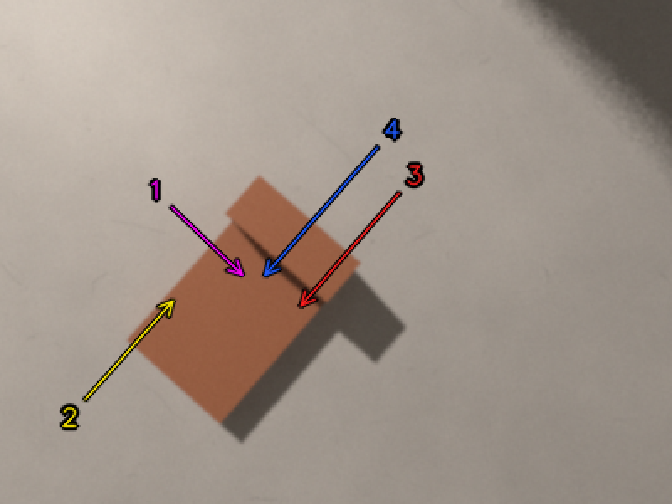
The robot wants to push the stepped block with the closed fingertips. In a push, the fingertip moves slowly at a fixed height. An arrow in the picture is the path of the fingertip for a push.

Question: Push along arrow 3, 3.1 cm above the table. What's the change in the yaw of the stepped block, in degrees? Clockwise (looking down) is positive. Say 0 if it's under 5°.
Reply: 22
